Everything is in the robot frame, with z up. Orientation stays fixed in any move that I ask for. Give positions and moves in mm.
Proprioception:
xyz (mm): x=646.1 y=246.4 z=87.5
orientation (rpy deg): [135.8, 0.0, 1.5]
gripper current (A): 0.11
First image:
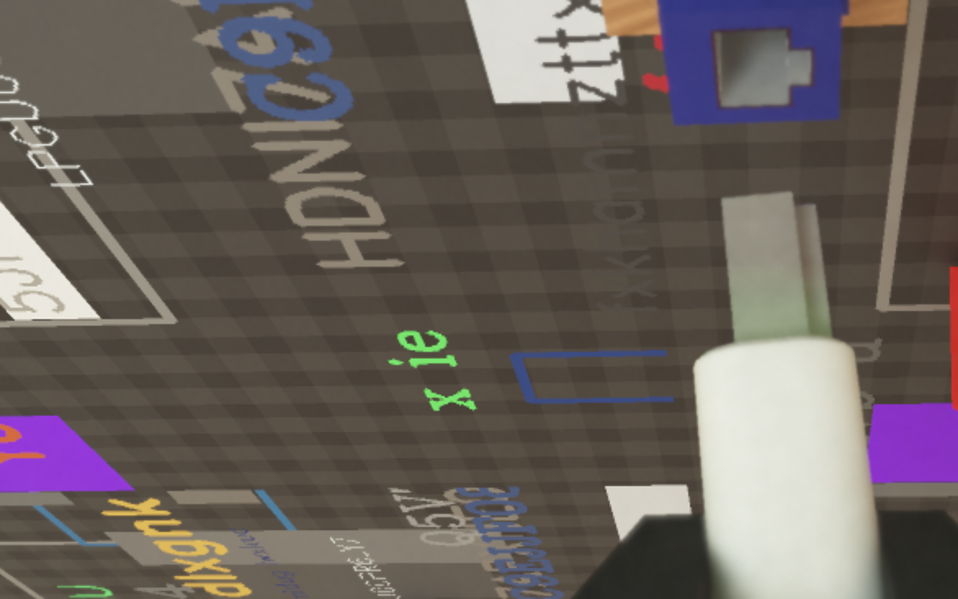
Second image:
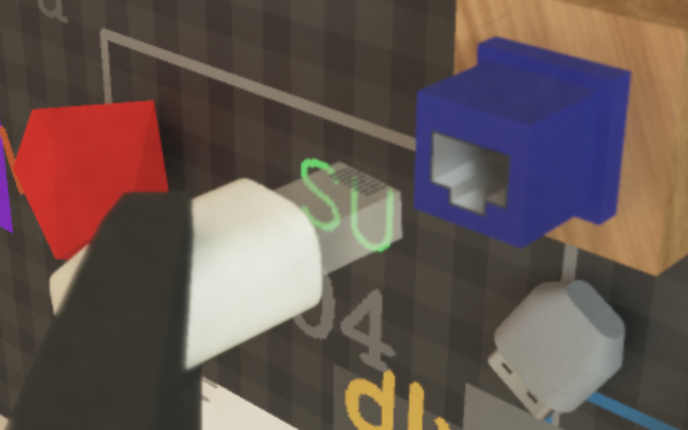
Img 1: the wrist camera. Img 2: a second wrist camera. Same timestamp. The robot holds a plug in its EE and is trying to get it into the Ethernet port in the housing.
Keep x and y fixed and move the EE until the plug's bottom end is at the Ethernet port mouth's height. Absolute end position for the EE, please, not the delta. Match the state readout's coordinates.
x=646.1 y=246.4 z=72.4
